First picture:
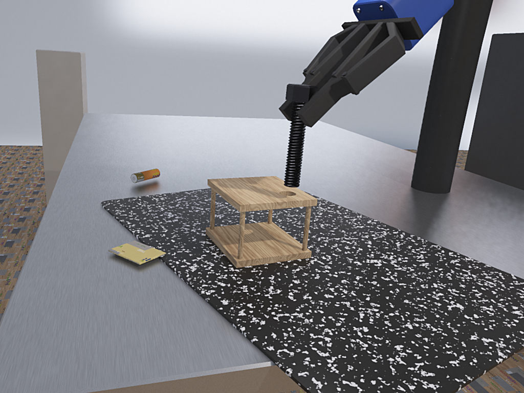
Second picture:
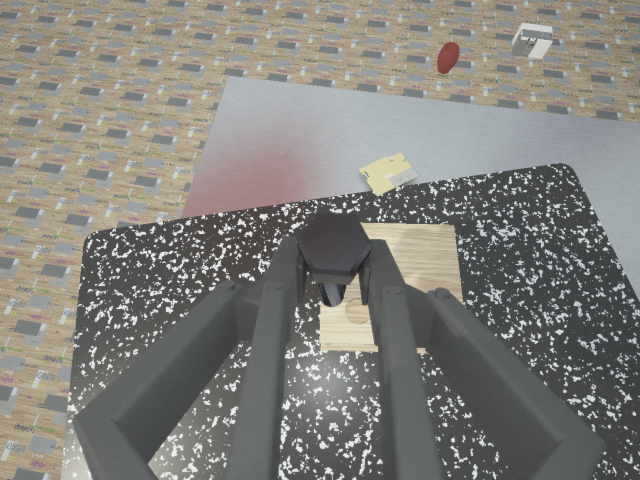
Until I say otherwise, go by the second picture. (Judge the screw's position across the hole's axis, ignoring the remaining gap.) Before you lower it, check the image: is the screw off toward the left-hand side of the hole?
Yes

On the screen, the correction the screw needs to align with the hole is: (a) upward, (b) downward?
(b) downward

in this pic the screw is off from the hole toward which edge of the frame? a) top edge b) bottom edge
a
